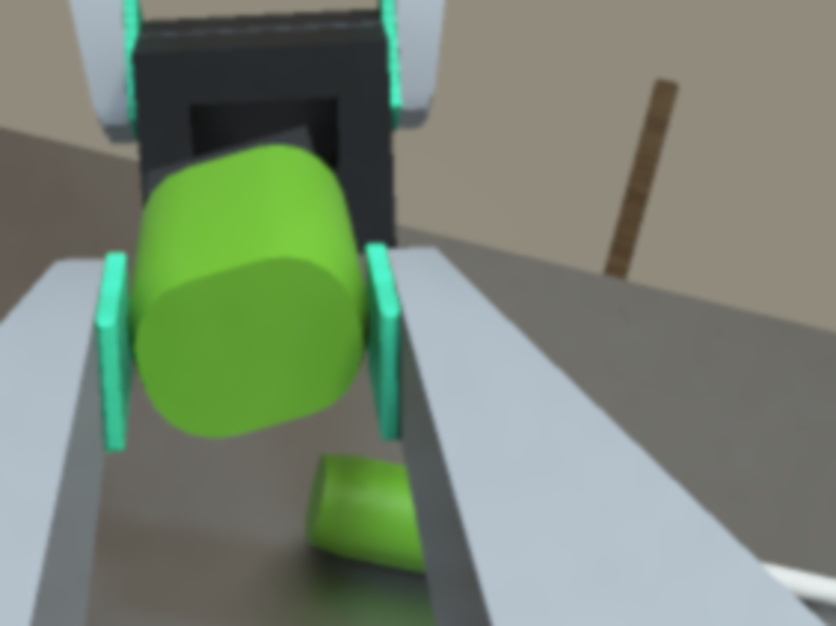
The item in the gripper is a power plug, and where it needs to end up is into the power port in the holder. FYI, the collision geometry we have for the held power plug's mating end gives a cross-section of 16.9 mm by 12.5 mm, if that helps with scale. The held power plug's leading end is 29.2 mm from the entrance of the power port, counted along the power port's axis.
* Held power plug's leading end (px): (244, 205)
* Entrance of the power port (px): (266, 154)
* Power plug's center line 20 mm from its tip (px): (246, 258)
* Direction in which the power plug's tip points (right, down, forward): [-0.05, -0.33, 0.94]
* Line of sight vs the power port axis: 13 deg
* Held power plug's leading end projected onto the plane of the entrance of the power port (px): (246, 141)
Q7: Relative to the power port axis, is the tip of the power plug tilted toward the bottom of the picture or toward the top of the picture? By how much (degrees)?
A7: 0 deg
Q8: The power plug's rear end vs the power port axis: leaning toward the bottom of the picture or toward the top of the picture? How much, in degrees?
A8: 0 deg
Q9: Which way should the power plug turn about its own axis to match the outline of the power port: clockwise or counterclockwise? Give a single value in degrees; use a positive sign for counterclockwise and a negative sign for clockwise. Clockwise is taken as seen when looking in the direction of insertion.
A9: -13
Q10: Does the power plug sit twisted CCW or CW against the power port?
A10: It sits twisted 13° CCW.
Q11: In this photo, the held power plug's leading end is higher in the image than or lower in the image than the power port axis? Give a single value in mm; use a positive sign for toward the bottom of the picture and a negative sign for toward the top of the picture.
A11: -1.7
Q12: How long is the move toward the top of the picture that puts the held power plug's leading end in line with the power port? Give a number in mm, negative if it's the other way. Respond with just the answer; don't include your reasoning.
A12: -1.7
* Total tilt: 1 deg
